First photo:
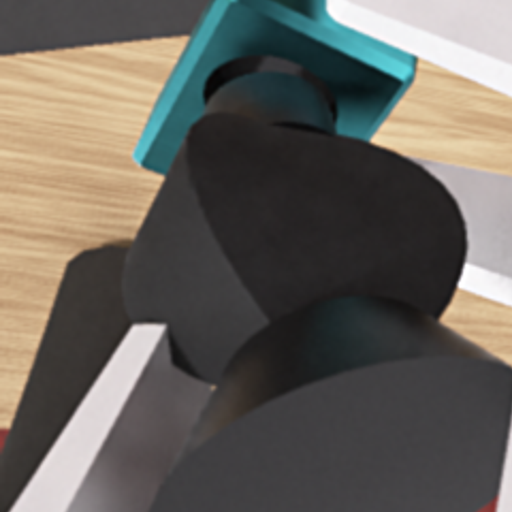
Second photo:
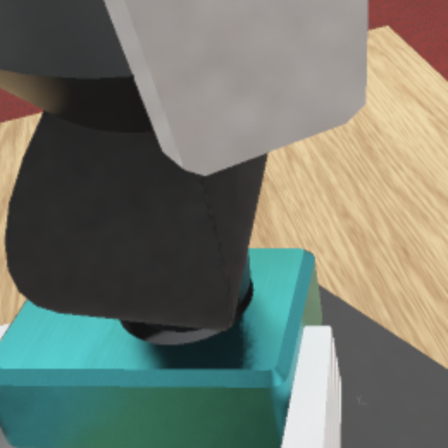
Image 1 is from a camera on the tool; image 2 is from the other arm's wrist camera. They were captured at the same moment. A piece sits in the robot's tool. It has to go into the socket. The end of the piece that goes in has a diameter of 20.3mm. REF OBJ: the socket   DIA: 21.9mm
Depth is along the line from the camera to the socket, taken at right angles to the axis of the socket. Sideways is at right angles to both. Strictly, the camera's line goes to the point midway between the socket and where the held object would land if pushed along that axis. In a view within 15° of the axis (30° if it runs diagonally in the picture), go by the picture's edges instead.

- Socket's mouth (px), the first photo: [271, 105]
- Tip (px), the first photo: [265, 116]
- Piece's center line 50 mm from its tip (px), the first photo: [329, 351]
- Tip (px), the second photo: [187, 279]
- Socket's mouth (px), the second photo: [186, 297]
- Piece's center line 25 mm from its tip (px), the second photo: [170, 185]
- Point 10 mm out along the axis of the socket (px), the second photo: [174, 249]
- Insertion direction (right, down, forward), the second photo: [0.03, 0.82, 0.57]
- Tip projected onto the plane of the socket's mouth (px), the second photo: [191, 295]
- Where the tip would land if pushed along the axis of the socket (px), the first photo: [270, 102]
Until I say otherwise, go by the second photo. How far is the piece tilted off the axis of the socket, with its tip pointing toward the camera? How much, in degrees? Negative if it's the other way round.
-21
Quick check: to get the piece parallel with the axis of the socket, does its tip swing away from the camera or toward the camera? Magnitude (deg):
Toward, 21 degrees
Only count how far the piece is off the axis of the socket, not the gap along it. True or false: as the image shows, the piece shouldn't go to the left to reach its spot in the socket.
False
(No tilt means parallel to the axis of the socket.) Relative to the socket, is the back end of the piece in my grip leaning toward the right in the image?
Yes
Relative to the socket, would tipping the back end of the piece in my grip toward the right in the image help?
No
